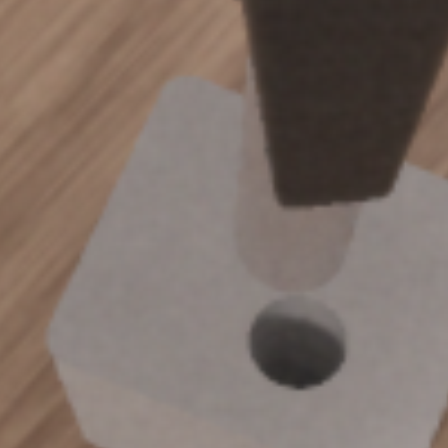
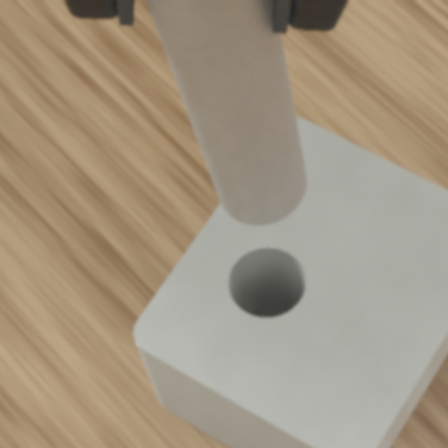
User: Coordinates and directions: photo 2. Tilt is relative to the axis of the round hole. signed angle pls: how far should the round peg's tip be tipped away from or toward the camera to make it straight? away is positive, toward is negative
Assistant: -2°
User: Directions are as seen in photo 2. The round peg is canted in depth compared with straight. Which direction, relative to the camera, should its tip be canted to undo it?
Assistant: Toward the camera
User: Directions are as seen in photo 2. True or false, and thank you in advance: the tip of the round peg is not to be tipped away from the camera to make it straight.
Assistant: True
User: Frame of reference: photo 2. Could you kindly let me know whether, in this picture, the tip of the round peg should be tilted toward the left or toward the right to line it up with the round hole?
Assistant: The tip should be tilted toward the left.
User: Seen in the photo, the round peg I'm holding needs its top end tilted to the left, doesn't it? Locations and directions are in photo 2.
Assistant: No
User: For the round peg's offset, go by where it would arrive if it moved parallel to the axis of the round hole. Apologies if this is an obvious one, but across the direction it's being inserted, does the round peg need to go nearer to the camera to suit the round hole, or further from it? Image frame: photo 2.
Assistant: nearer
